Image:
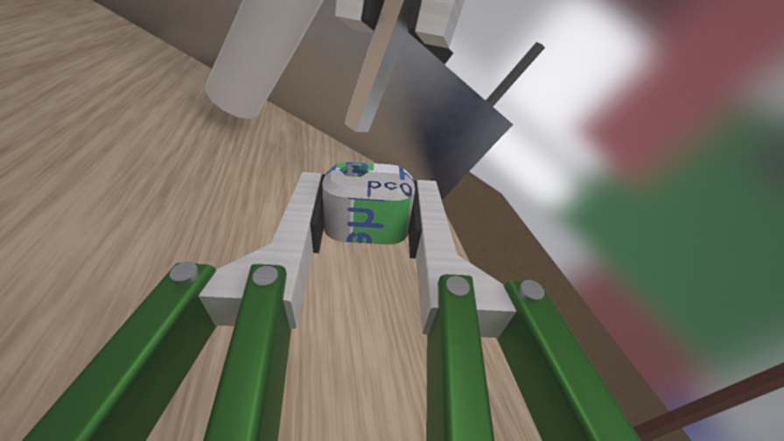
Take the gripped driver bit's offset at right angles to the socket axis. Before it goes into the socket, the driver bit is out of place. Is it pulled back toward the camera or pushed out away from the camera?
Pushed out
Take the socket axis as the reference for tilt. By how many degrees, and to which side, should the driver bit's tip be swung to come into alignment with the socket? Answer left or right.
16 degrees, right
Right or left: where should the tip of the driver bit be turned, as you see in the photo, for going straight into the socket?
right
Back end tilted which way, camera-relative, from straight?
Toward the camera.
